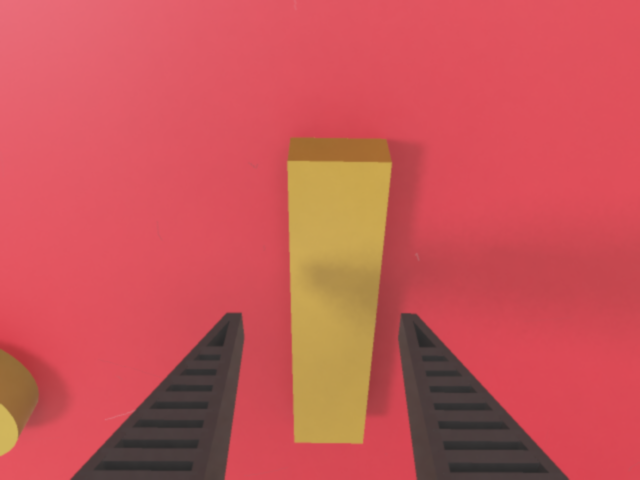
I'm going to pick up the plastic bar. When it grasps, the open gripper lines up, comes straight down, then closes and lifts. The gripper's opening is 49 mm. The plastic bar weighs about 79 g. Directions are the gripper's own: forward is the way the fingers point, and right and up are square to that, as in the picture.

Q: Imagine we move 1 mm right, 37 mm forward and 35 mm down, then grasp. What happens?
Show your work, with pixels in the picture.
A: Open fingertips: (264, 322) and (383, 323)
Their height above the table: 11 mm
Way in: clear.
The fingers overlap it by 6 mm from their tips.
Width at the pads: 32 mm
Once gripped, the pads press on it head-on.
Weight: about 79 g
Center of mass: (332, 316), 2 mm horizontally from the middle of where it's gripped
The pads can hold that.
Answer: It's held firmly, and lifts cleanly.
